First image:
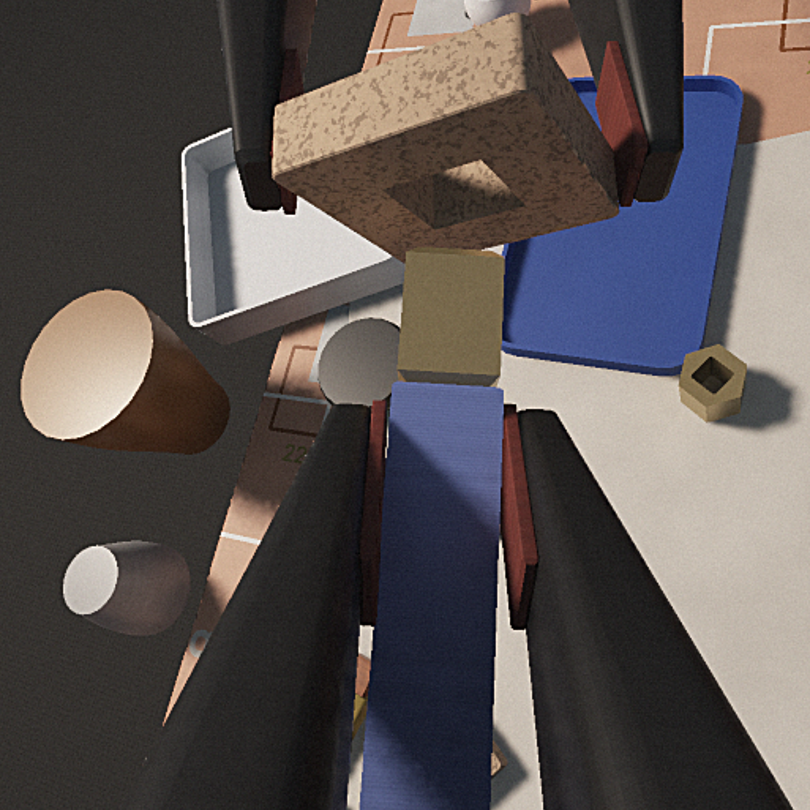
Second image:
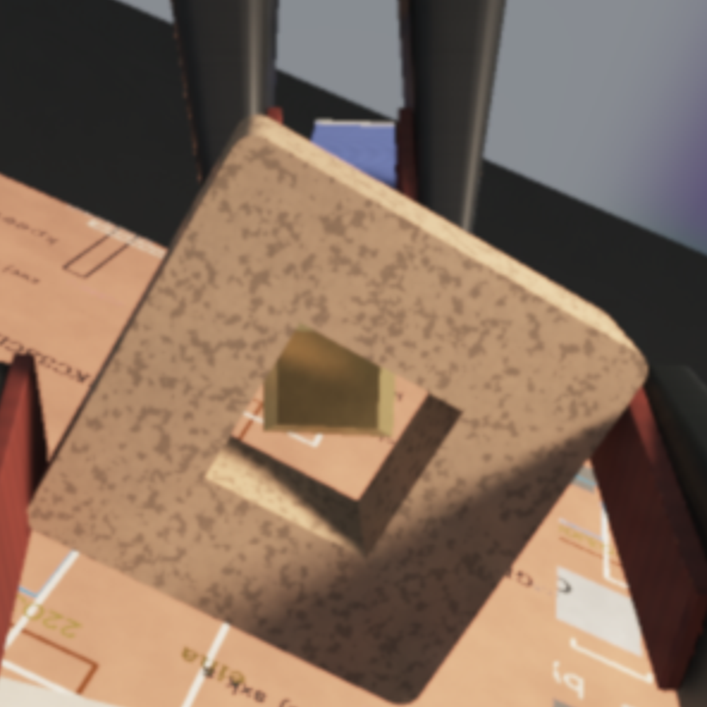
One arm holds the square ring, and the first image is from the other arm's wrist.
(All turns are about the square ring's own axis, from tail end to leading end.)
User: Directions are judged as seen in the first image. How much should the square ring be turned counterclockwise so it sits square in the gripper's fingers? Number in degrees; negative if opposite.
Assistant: -29

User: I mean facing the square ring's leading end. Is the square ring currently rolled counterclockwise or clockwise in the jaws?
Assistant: Counterclockwise

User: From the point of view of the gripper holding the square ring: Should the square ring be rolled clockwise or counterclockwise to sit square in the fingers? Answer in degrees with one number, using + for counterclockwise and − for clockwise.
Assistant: 29

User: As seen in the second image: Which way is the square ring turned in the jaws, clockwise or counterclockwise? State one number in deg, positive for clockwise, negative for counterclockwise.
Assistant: 29

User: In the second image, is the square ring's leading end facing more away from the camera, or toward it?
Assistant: Away
